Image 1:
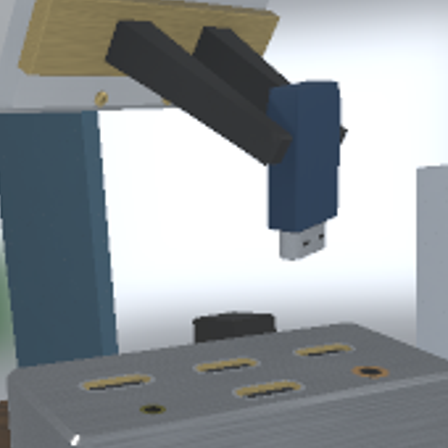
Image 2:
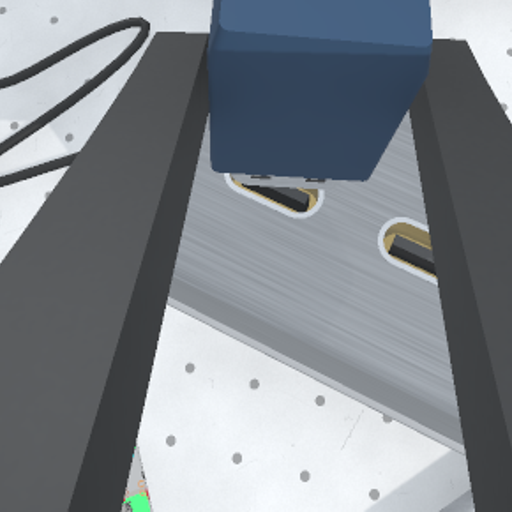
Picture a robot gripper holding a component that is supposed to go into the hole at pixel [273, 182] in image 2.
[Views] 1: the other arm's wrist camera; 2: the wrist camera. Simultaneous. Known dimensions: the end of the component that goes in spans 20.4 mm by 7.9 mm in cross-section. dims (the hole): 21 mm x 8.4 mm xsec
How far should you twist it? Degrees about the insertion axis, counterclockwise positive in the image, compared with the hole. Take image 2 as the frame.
-24
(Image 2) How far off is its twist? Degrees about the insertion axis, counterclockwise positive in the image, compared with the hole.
+24
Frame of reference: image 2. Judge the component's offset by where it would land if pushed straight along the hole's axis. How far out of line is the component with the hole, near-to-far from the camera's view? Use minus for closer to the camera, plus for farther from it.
-8.4 mm
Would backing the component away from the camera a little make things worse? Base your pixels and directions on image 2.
No
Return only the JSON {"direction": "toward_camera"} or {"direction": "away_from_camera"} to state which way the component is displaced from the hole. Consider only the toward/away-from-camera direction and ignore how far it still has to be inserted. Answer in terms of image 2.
{"direction": "toward_camera"}
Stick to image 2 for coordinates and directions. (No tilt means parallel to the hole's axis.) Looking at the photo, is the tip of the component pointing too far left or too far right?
It's pointing too far left.
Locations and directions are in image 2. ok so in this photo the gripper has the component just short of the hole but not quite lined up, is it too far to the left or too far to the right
too far to the right
